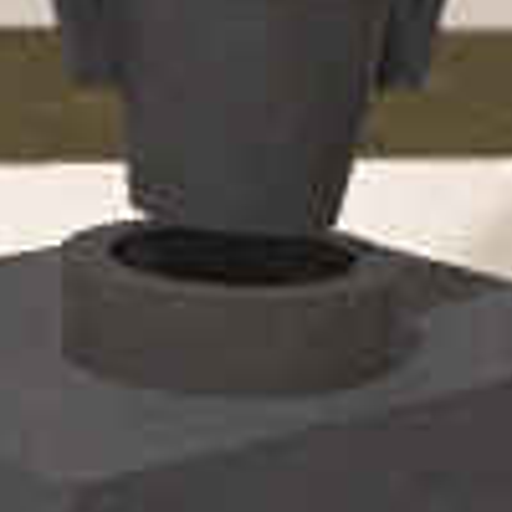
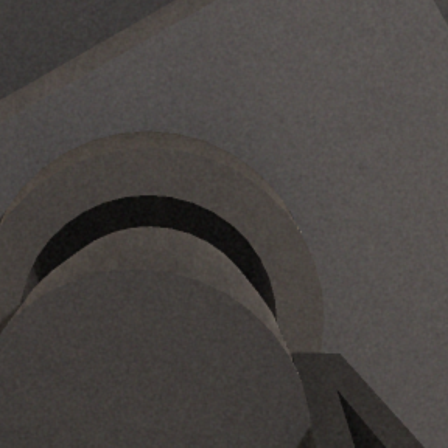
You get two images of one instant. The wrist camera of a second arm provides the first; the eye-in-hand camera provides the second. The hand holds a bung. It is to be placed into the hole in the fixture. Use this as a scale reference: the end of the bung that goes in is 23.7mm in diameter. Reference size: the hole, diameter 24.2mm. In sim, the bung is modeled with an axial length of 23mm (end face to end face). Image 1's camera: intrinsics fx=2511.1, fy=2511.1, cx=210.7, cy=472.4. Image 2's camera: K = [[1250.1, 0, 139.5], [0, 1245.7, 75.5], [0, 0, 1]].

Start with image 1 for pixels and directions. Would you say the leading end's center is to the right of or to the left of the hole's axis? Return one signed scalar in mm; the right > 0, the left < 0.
-0.2
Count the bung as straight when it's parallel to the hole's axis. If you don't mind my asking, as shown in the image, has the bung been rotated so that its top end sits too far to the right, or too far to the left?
Its top end sits 2.7° too far to the right.
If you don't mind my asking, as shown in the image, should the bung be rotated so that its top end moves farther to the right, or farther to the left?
Its top end should move 2.7° farther to the left.
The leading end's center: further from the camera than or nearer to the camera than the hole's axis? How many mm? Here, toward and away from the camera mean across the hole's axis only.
Nearer, 0.1 mm
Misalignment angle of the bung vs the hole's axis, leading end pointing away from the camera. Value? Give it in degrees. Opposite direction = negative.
-0.8
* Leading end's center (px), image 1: [233, 210]
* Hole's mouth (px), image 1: [232, 254]
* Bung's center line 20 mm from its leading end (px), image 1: [255, 0]
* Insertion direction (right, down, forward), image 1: [-0.05, 0.95, 0.32]
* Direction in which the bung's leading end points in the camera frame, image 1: [-0.10, 0.95, 0.31]
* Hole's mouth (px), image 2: [148, 320]
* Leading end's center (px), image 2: [150, 335]
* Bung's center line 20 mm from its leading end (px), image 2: [139, 421]
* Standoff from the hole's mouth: 4.4 mm
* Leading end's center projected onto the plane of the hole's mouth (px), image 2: [150, 320]
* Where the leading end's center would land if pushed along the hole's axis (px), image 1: [230, 254]
